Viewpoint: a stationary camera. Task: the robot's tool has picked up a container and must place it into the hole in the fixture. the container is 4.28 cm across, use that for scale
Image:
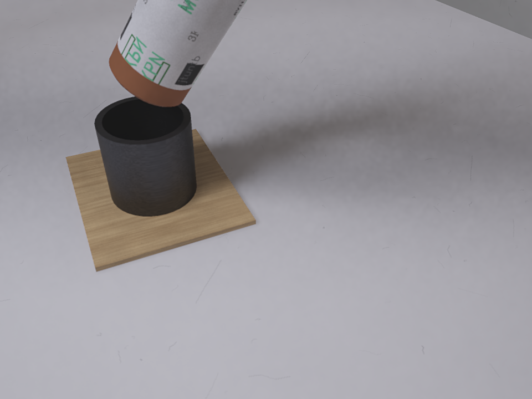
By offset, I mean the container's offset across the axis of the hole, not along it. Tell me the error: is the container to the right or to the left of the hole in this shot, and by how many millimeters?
To the right, 4.5 millimeters

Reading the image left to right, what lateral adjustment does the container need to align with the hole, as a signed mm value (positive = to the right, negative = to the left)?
-4.5 mm

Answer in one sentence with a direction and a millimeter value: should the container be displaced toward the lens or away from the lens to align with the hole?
It should be displaced 5.3 mm toward the lens.

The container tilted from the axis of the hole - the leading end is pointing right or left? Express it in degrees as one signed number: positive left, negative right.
31

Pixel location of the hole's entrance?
[143, 118]

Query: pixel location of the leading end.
[146, 81]

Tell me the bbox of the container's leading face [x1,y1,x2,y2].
[111, 56, 179, 106]

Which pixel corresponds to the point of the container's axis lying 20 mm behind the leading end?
[163, 51]

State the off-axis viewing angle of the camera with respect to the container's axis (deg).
61

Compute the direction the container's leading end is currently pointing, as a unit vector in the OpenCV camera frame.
[-0.56, 0.63, 0.53]

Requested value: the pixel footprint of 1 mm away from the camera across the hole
0.9

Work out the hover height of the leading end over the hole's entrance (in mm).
18.9

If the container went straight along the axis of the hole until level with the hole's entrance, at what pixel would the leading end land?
[151, 112]

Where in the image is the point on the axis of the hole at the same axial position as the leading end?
[138, 86]
